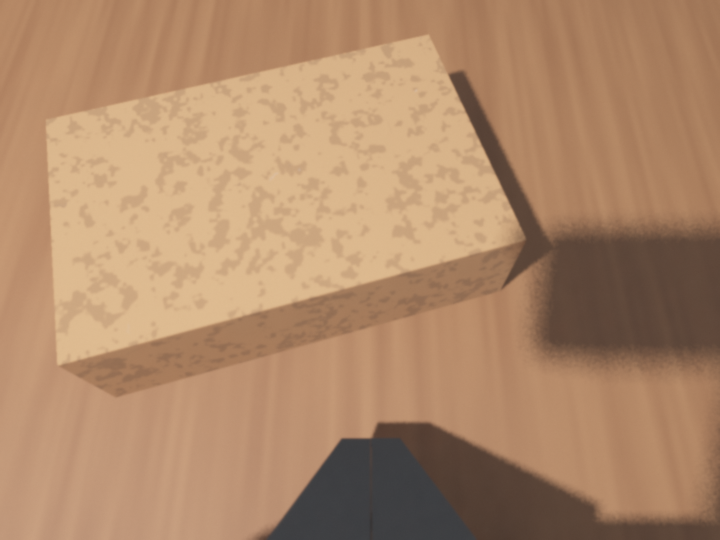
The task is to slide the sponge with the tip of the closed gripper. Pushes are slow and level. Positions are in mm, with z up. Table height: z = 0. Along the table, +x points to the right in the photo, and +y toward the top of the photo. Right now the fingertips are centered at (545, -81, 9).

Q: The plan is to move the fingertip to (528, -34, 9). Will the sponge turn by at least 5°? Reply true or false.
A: false

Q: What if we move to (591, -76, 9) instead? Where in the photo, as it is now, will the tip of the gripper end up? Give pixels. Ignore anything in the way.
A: (580, 439)
